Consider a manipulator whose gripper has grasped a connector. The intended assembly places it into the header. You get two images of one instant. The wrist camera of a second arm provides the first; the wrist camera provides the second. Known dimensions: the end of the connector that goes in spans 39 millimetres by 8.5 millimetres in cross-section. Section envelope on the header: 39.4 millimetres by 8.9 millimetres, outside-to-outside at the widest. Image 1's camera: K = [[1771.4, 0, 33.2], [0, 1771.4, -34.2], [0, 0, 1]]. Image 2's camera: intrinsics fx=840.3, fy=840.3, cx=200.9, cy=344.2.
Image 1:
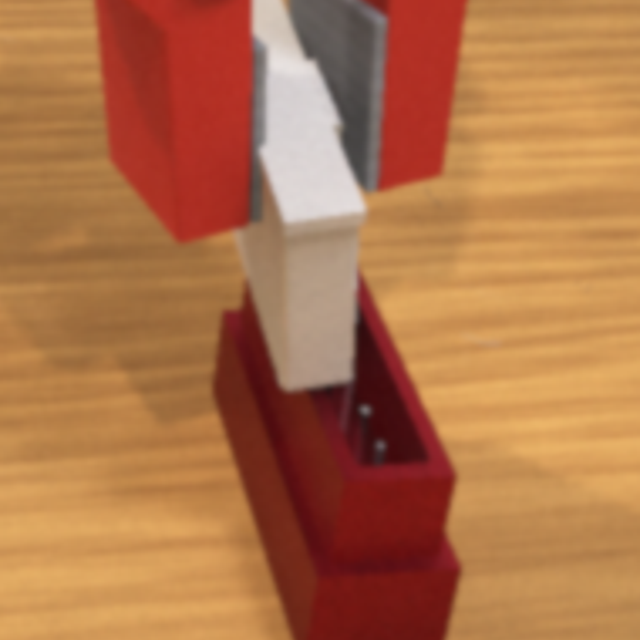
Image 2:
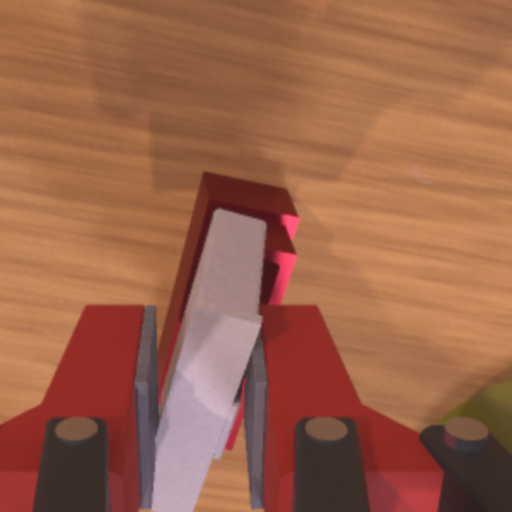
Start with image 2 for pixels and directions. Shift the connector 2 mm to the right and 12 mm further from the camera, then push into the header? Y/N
No. Tilt the connector's back end 10.7° to the right and 4.0° nearer to the camera, pivoting on its leading end. Then make that move, and slide it straight in.

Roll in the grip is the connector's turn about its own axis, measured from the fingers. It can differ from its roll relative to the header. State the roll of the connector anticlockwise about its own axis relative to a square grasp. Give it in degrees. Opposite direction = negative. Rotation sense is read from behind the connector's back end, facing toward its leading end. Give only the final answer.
-13.9

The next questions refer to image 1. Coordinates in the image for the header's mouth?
x=345, y=350

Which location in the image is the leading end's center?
x=278, y=267

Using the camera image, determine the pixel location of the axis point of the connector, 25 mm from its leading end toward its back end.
x=279, y=120

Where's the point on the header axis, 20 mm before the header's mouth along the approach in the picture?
x=368, y=217

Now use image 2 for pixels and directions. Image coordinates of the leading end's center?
x=211, y=310

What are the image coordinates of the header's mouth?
x=227, y=353

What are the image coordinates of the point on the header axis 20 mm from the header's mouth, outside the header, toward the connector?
x=239, y=419

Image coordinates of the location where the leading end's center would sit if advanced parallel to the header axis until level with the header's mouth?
x=209, y=297

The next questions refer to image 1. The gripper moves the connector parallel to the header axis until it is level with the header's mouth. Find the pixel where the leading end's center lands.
x=273, y=297

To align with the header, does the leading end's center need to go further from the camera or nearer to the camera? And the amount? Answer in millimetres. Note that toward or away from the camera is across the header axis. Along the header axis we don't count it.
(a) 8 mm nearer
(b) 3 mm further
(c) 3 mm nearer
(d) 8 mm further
a

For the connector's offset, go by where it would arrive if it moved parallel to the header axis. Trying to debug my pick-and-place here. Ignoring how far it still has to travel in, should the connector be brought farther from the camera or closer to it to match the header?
Closer
